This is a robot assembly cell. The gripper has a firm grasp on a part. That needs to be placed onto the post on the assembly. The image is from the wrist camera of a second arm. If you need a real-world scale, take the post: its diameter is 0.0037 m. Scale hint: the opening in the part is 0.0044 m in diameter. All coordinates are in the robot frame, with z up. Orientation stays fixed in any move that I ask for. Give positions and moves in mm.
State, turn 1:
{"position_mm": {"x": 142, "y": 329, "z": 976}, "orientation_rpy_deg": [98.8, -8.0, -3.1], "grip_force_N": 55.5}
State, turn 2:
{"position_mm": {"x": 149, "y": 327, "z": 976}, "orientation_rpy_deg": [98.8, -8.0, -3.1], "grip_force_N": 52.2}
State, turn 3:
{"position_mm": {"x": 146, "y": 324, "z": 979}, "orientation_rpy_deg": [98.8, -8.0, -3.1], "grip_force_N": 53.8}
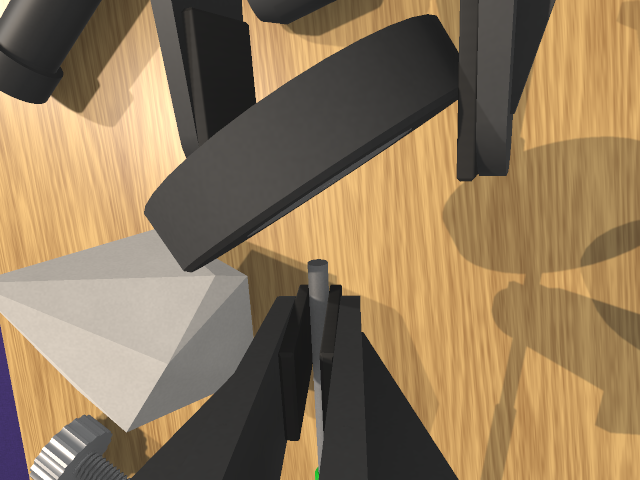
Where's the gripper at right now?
{"x": 146, "y": 324, "z": 979}

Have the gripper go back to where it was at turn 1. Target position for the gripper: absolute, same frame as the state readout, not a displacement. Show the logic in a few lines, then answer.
Now at {"x": 146, "y": 324, "z": 979}
Move by {"x": -4, "y": 5, "z": -3}
x: 146 - 4 = 142
y: 324 + 5 = 329
z: 979 - 3 = 976
Answer: {"x": 142, "y": 329, "z": 976}
